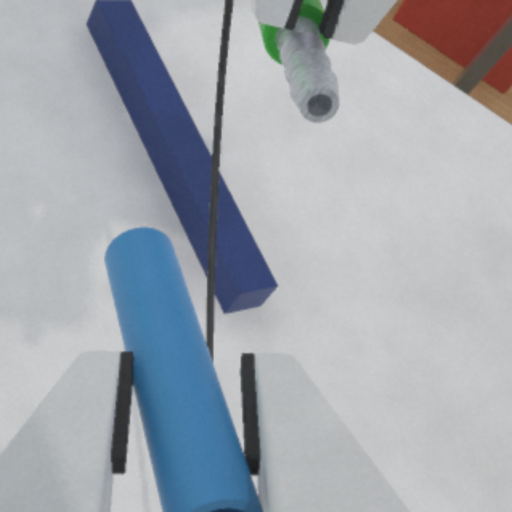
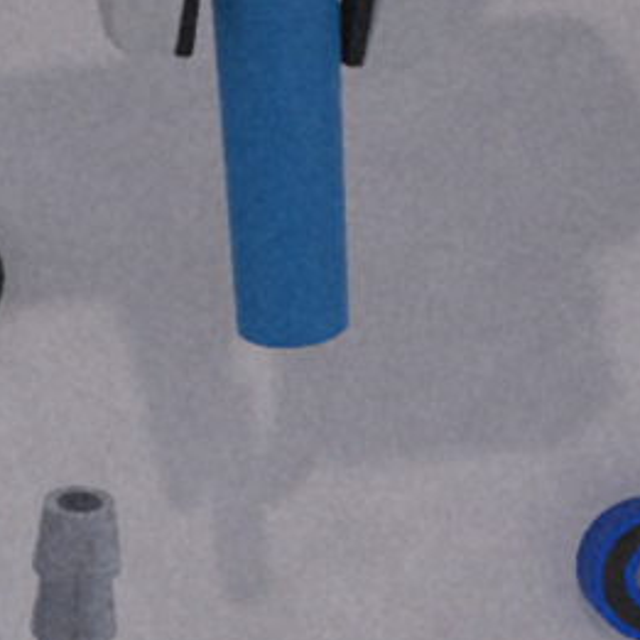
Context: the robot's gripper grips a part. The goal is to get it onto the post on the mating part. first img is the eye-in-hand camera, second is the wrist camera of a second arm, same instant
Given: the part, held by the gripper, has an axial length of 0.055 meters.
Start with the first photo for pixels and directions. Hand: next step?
Tilt the part's back end 10.1° left, pivoting on its leading end. Move the part 32.0 mm right and 20.1 mm toward the camera. Then slide it straight on.
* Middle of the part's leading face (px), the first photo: (139, 255)
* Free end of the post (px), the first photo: (319, 105)
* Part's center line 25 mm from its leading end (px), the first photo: (168, 358)
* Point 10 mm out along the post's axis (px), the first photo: (330, 137)
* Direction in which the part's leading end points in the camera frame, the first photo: [-0.22, -0.58, 0.78]
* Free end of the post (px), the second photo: (79, 501)
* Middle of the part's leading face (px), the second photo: (292, 327)
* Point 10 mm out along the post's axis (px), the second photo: (85, 394)
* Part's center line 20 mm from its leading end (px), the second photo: (282, 135)
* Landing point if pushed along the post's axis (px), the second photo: (286, 380)
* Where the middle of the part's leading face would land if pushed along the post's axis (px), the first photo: (139, 234)
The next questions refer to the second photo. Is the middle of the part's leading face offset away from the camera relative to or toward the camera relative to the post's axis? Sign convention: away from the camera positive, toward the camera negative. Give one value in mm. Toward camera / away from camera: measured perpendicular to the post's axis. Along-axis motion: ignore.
32.9
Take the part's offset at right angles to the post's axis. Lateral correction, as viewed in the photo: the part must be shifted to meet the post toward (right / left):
Left
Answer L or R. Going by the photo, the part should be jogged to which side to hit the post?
L
